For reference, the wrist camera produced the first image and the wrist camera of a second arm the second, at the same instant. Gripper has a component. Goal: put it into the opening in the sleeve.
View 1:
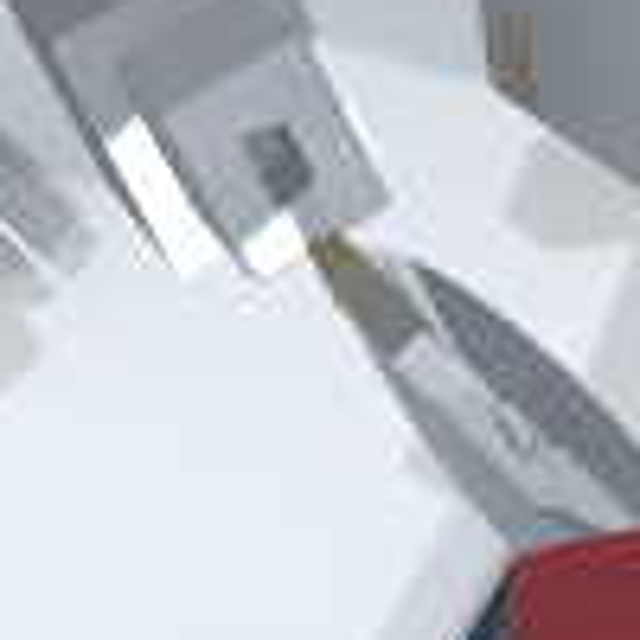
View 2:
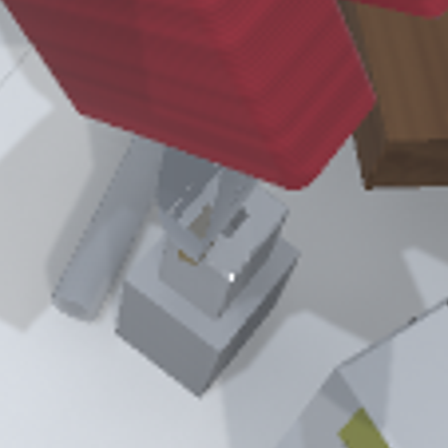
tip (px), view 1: (328, 257)
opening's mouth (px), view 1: (280, 163)
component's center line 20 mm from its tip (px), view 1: (470, 397)
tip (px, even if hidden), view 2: (196, 251)
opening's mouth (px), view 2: (229, 218)
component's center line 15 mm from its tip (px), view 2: (208, 205)
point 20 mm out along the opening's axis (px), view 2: (257, 133)
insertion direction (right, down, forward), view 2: [-0.01, 0.39, 0.92]
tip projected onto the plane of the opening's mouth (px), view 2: (195, 255)
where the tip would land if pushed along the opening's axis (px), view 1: (324, 252)
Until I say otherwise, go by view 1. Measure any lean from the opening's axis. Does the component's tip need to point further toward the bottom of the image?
Yes
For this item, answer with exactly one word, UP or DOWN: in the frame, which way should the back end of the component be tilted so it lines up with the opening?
UP
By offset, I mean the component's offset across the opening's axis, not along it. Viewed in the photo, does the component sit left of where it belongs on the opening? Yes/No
No
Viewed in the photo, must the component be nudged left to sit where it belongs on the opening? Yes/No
Yes
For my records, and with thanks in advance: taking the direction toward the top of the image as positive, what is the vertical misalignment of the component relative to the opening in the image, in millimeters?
-6.0 mm
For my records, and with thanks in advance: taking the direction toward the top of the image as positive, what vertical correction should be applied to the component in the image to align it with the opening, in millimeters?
+6.0 mm
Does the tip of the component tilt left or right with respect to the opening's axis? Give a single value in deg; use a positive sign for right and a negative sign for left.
-4
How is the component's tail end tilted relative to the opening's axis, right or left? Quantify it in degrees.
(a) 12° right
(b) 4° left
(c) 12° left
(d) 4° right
d
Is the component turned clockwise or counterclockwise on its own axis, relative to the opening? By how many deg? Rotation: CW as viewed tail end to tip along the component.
0°
